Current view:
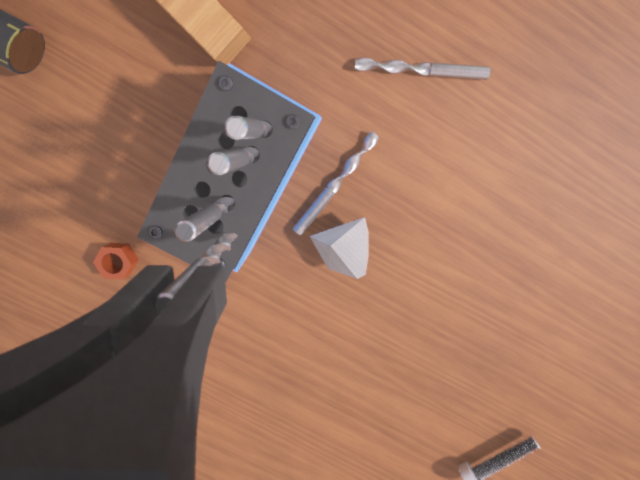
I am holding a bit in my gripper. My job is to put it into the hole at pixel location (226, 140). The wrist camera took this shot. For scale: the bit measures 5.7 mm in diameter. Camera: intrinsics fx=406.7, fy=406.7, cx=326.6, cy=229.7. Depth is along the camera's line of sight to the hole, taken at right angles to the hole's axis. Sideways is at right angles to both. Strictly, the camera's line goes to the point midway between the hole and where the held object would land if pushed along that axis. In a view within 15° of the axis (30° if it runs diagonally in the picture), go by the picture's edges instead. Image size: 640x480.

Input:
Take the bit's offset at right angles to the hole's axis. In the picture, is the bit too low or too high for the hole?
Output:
It's too low in the picture.
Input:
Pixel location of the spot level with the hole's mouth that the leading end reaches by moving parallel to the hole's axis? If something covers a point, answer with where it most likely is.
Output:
(233, 234)
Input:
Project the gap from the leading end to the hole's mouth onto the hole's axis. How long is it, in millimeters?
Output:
Can't tell exactly when looking along the axis: roughly 2 to 18 mm. A look from the side would settle it.
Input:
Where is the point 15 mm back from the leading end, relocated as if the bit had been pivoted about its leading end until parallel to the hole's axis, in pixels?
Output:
(219, 249)
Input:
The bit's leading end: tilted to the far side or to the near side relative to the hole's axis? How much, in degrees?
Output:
0°
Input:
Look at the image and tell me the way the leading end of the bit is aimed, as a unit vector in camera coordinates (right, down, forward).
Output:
[0.01, -0.23, 0.97]
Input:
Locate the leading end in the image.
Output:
(230, 237)
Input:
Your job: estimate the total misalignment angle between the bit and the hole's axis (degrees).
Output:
0
